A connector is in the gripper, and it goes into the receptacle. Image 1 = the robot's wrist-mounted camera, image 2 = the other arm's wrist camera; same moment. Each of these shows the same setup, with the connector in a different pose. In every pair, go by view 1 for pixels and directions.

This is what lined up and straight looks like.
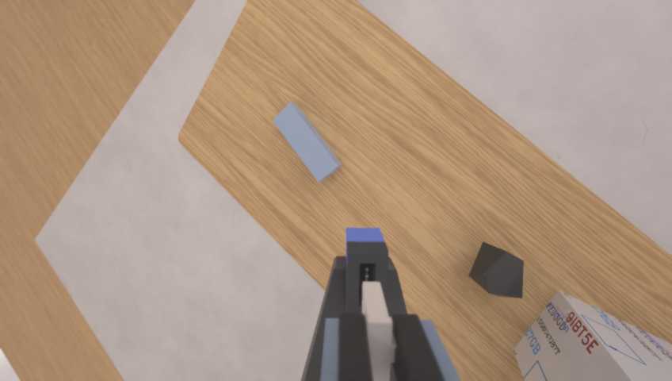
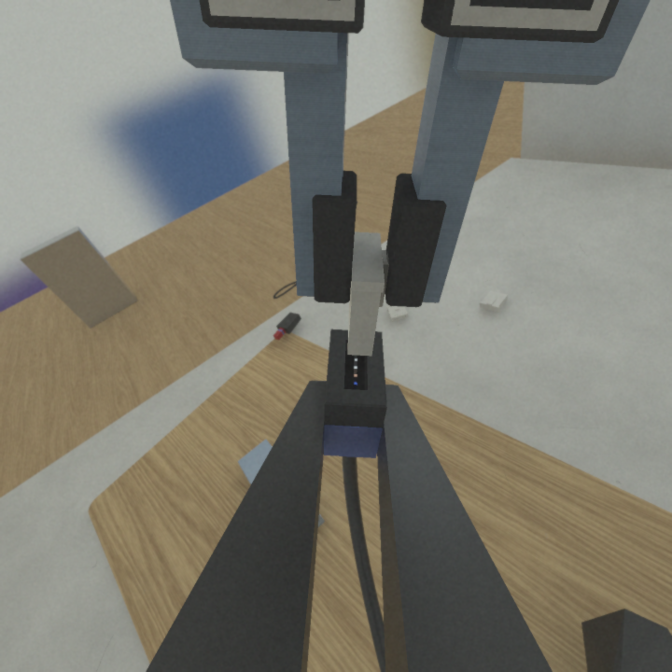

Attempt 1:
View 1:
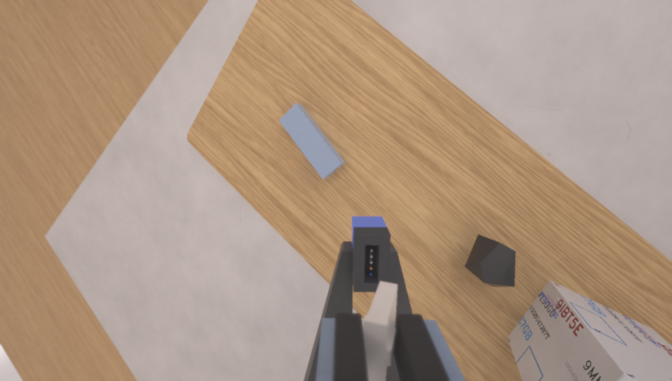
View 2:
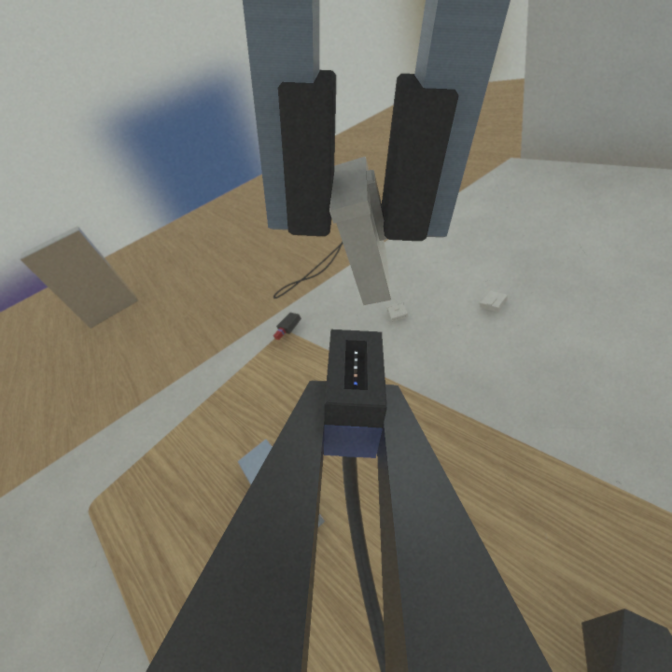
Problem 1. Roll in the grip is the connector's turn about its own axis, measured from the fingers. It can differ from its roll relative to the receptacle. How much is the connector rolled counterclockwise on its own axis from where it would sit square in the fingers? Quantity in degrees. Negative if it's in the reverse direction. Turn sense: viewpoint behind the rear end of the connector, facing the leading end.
0

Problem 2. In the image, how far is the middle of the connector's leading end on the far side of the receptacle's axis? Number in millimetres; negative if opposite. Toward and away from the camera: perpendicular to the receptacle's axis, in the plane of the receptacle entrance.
0.9

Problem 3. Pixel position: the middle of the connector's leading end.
(387, 305)

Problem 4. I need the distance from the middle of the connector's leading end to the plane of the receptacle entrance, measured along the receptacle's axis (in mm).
25.4 mm

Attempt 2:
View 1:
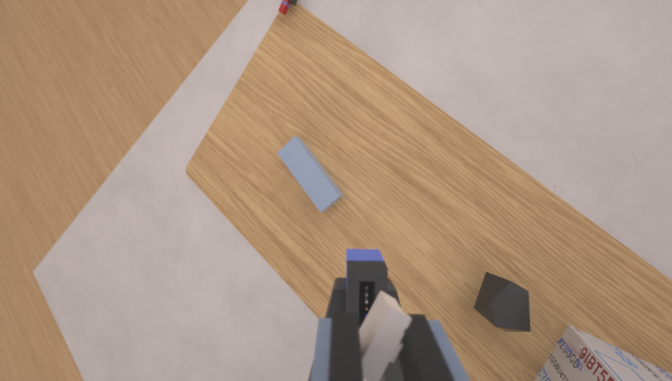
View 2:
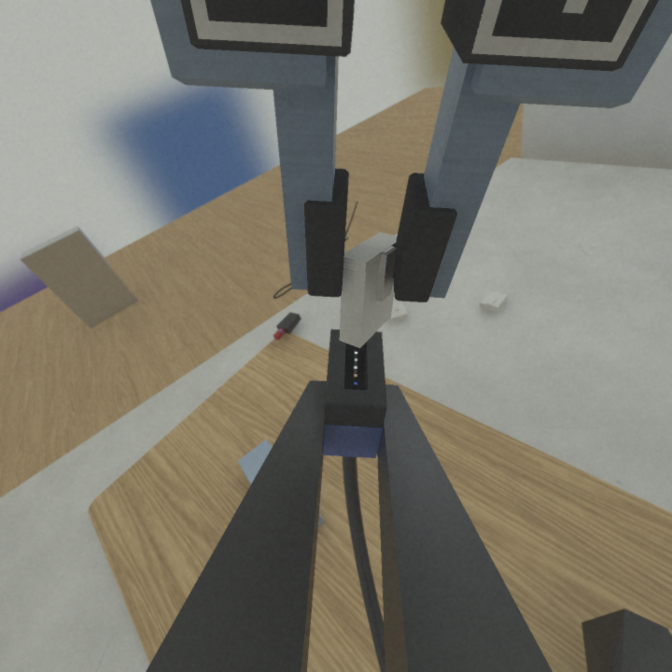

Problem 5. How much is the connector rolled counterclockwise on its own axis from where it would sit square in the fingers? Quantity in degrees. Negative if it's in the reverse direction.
-29

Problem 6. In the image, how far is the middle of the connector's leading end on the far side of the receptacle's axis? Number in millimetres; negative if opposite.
-0.8

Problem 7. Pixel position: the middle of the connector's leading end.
(375, 317)

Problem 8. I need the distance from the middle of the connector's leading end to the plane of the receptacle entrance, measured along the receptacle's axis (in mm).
10.5 mm
